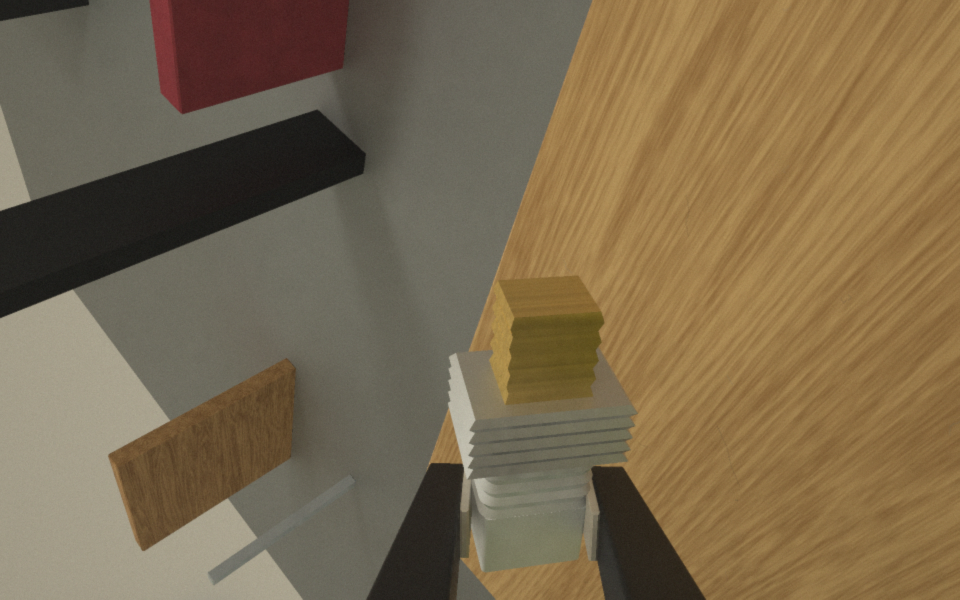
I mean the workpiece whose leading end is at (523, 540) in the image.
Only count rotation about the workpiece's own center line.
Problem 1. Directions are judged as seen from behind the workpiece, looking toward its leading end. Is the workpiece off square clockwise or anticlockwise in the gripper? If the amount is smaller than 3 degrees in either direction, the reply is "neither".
Anticlockwise

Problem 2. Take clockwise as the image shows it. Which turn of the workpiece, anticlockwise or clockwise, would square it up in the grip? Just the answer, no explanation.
Clockwise

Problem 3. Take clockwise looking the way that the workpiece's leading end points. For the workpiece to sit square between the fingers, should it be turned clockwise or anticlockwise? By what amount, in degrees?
Clockwise, 13 degrees

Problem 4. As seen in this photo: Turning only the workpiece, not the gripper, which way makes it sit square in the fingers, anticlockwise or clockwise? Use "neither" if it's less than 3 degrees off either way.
Clockwise
